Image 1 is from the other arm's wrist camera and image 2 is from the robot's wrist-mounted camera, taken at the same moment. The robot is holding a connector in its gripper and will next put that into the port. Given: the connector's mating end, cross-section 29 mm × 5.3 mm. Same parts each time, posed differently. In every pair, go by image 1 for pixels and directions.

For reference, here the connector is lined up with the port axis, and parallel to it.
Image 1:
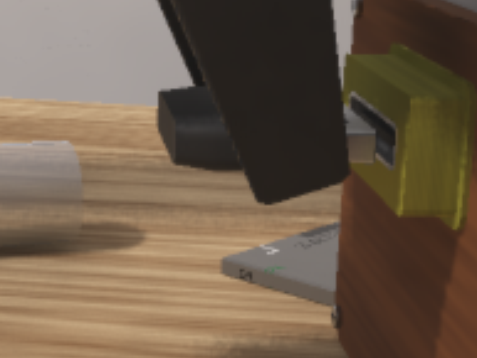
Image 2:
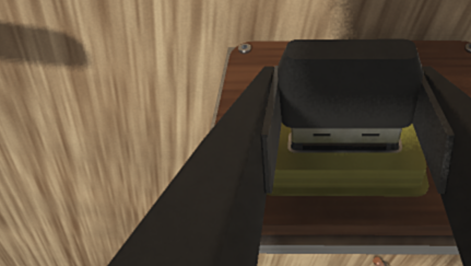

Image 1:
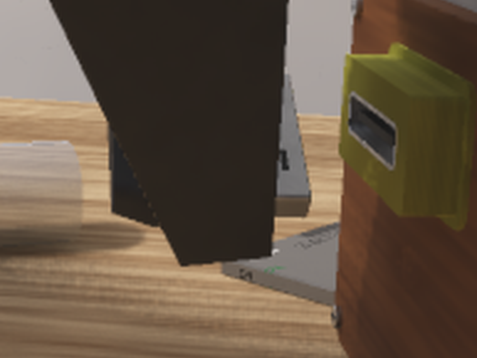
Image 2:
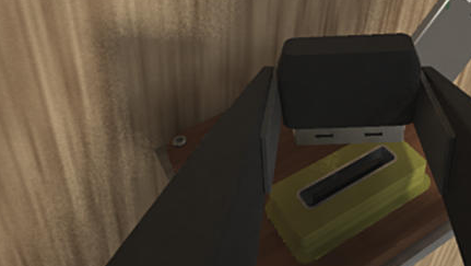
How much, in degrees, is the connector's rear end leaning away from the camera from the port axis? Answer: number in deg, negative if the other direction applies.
-1
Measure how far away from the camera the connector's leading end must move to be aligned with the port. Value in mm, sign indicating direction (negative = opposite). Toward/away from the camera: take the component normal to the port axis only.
-3
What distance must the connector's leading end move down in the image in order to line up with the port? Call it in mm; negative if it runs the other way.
-3
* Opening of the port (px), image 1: (370, 128)
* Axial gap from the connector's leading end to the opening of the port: 11 mm

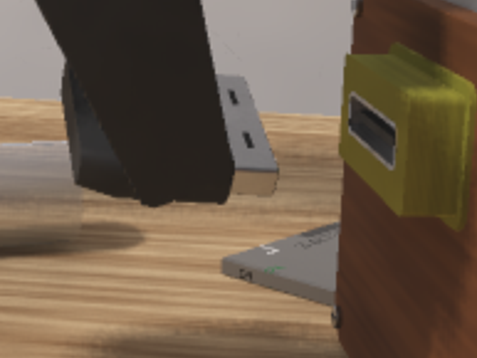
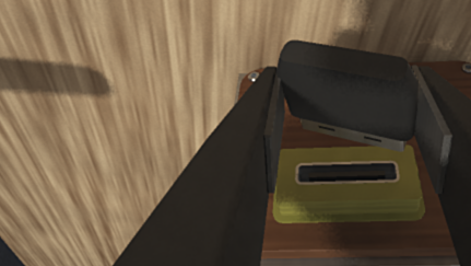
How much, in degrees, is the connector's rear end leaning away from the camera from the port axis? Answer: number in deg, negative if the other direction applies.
-6
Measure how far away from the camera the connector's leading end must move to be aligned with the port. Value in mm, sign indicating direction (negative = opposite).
-2
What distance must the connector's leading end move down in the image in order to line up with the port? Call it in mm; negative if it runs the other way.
-1
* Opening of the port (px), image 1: (370, 128)
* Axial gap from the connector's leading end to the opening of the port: 18 mm

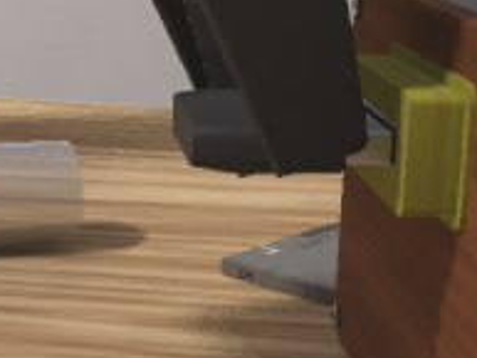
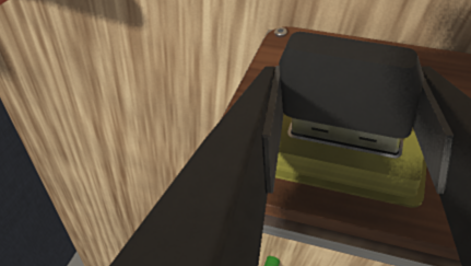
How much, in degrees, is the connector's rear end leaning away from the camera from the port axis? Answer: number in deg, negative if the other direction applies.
0
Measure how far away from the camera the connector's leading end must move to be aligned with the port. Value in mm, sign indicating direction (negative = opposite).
0
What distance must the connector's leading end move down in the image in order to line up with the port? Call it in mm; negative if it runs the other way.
0
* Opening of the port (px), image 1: (370, 128)
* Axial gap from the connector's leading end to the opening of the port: 0 mm

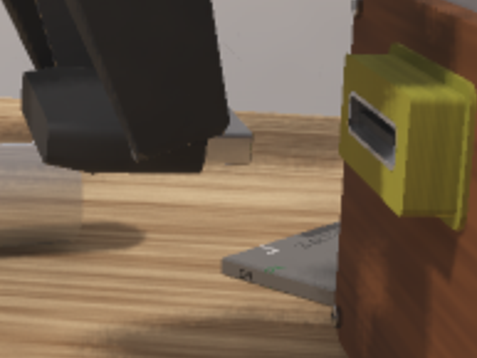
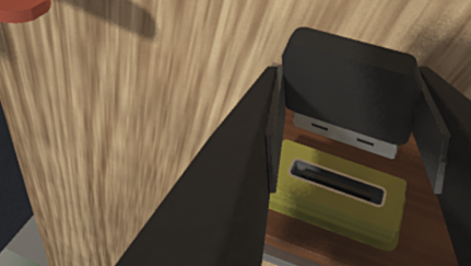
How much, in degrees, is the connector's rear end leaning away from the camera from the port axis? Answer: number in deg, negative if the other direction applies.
-8
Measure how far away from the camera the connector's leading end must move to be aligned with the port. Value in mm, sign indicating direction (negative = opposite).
2
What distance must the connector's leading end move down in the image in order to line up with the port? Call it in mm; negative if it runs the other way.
1
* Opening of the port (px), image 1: (370, 128)
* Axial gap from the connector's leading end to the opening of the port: 24 mm
